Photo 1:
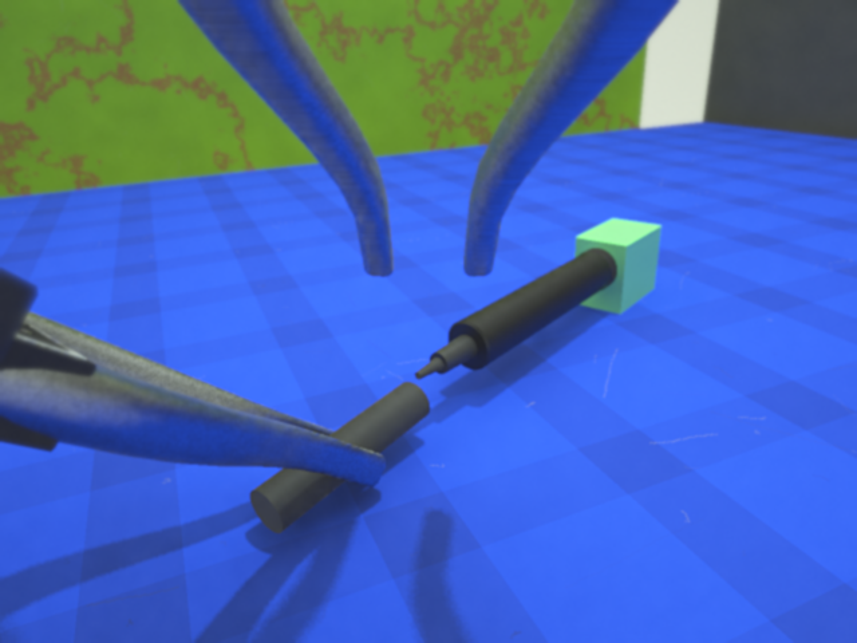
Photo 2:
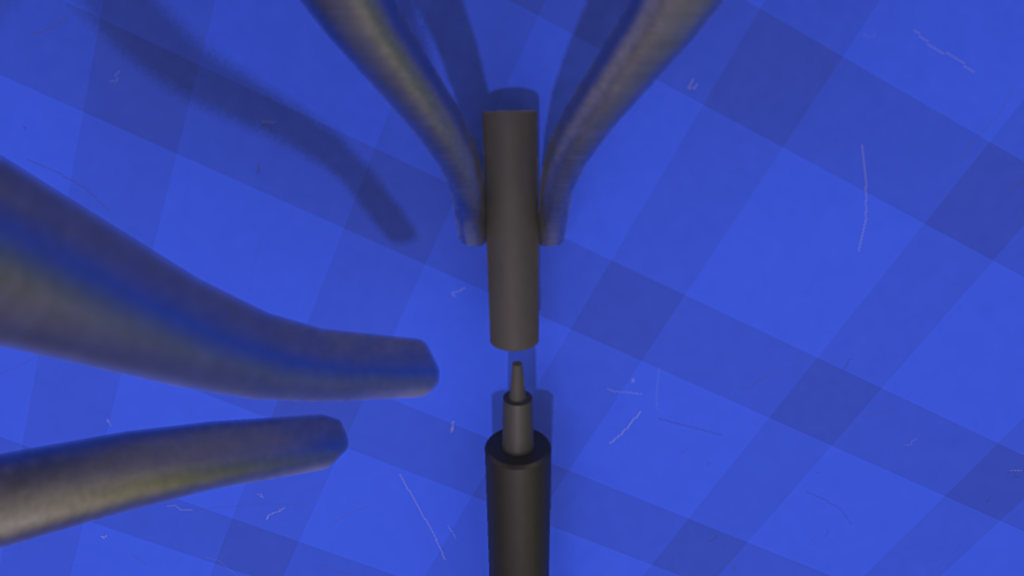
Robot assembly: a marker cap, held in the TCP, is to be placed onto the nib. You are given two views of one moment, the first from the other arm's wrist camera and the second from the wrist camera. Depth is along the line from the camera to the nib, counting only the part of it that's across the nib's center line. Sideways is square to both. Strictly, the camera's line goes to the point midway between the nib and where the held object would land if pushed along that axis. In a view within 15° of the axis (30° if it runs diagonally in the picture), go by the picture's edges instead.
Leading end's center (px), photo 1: [415, 399]
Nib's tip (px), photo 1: [417, 375]
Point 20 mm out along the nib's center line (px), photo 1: [358, 411]
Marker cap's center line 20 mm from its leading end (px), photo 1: [356, 443]
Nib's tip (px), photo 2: [517, 363]
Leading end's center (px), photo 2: [514, 341]
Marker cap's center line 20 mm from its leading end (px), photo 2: [512, 246]
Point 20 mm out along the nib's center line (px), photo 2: [516, 269]
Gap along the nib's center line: 0.21 cm
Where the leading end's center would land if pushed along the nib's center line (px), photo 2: [514, 350]
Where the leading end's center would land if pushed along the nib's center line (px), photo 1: [420, 395]
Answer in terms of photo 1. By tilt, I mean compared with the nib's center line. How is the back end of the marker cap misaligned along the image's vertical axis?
Tilted down
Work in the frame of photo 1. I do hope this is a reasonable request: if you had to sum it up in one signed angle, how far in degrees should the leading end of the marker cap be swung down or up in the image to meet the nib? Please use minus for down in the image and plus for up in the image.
-4°
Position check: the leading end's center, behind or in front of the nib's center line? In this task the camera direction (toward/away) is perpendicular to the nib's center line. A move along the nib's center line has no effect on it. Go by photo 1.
Behind
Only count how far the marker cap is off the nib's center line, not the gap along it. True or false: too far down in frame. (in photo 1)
True
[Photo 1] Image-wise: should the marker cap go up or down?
Up
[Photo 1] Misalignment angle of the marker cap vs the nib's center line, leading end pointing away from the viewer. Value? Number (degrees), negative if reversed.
-2
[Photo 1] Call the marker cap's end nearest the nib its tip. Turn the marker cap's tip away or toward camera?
away
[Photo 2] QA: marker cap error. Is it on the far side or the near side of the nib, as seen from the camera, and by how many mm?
Far side, 5.3 mm
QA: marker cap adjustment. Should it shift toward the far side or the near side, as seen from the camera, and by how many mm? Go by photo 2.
Near side, 5.3 mm
